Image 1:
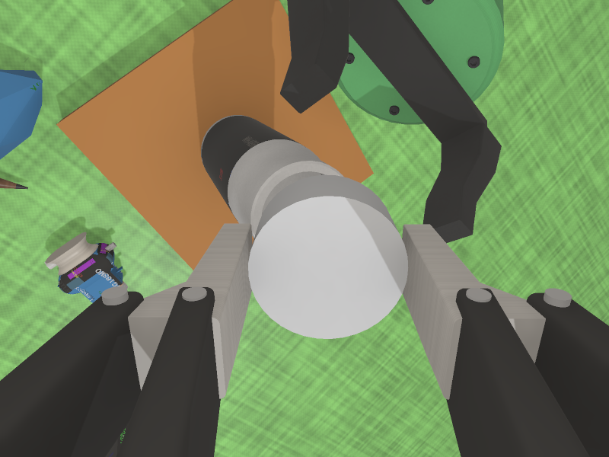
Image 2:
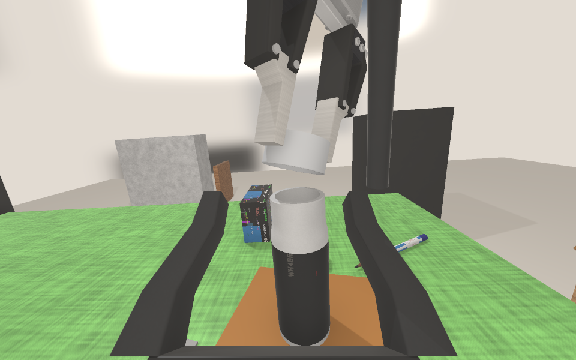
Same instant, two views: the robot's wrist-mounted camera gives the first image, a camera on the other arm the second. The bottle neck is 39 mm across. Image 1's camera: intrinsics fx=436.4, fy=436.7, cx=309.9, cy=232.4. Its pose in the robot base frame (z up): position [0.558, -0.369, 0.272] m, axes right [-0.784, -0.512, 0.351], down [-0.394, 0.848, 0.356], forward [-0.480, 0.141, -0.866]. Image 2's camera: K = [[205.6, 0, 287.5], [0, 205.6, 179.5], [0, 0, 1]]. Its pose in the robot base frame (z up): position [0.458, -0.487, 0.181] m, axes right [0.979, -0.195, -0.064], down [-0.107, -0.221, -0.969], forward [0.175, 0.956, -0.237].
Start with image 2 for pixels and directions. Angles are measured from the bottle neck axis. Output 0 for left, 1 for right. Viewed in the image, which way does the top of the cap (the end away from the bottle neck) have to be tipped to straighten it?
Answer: 0
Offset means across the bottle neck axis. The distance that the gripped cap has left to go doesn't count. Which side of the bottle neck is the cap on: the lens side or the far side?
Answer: the far side
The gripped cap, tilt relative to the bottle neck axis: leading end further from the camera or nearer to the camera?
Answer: Nearer
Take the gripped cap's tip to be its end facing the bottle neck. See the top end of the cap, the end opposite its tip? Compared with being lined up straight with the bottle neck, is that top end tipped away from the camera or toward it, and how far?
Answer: Away from the camera, 15.0 degrees.
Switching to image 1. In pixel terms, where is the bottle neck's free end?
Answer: [305, 215]
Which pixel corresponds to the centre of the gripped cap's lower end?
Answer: [325, 241]
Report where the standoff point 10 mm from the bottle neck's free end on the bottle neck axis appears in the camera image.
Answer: [315, 225]
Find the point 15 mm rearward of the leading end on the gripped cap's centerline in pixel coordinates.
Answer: [327, 262]
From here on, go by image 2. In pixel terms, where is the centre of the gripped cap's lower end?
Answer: [293, 168]
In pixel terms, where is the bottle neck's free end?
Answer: [297, 194]
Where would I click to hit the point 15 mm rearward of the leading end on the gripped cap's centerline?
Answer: [297, 147]
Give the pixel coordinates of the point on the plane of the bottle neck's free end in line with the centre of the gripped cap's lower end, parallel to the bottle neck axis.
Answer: [294, 193]
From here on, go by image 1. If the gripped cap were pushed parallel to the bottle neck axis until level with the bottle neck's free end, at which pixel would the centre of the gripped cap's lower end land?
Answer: [305, 222]
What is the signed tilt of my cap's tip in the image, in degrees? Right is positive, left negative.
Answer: 20.5°
